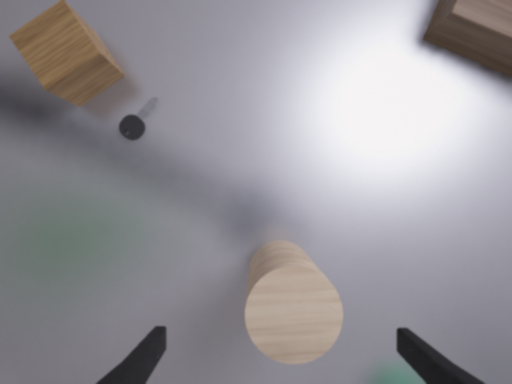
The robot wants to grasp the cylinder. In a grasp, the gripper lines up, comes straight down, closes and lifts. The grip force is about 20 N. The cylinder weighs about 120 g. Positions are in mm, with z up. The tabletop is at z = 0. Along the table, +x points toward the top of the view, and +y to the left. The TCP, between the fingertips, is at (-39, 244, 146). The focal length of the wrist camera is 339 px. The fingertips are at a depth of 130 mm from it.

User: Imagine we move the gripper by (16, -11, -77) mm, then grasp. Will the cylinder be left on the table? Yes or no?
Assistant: Yes

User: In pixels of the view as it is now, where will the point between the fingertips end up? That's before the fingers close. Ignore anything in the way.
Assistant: (289, 259)

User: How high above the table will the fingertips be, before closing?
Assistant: 69 mm

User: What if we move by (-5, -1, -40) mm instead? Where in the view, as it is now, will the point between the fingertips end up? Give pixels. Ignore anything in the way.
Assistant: (277, 315)
